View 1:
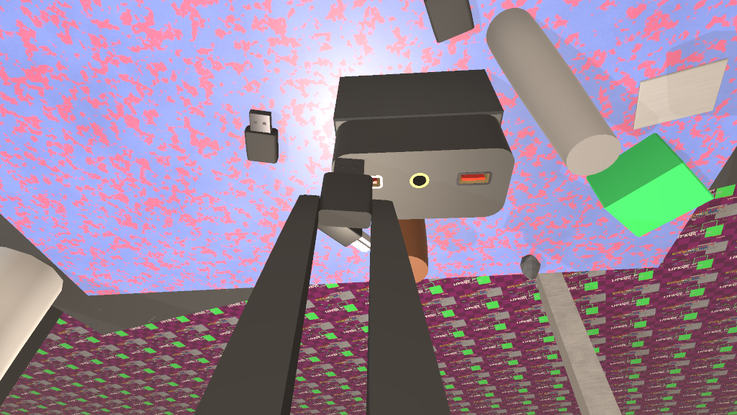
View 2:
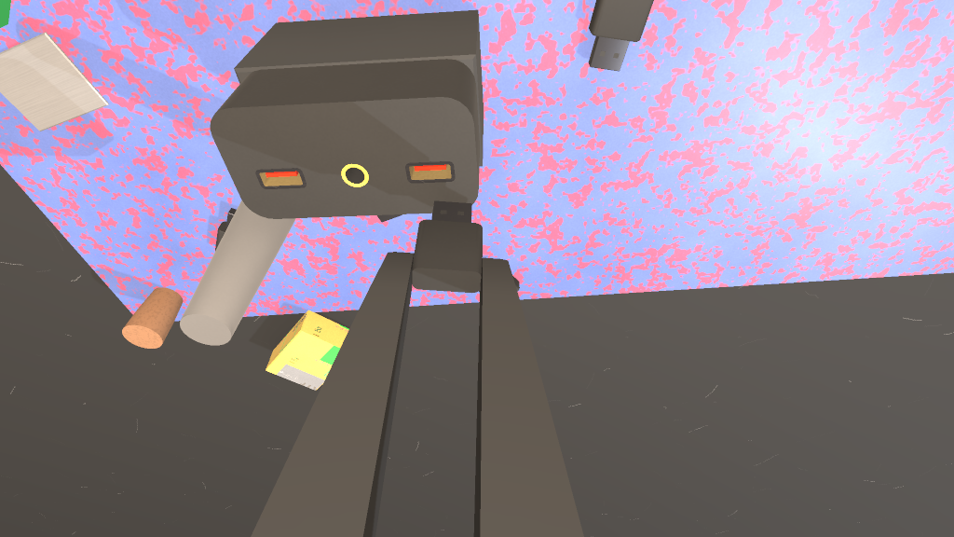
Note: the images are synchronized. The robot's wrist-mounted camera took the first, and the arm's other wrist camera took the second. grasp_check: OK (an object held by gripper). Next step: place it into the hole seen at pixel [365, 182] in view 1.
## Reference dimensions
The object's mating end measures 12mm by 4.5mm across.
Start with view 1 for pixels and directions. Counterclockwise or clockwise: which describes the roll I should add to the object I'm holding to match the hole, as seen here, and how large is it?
Counterclockwise, 8°.
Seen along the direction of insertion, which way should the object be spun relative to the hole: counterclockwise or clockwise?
It should be spun counterclockwise.
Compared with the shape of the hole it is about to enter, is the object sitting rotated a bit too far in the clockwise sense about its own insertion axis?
Yes
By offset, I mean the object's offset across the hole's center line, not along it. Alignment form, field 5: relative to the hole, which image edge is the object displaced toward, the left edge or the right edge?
Left edge
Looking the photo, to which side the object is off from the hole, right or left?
Left
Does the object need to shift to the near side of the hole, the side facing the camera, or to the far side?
far
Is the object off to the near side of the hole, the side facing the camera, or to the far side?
near
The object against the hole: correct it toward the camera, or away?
away
